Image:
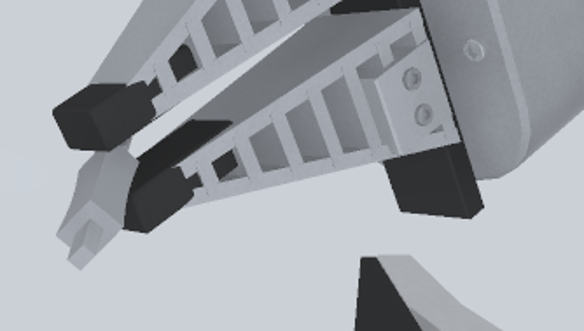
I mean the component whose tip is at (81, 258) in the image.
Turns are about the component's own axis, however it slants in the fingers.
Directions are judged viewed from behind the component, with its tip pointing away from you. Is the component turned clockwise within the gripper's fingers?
Yes

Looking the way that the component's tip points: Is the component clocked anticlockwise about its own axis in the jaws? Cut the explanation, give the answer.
No

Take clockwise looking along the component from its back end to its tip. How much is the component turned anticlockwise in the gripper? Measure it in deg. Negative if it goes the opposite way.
-25

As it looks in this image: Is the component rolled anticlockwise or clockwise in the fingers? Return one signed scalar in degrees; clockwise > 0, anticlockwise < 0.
-25
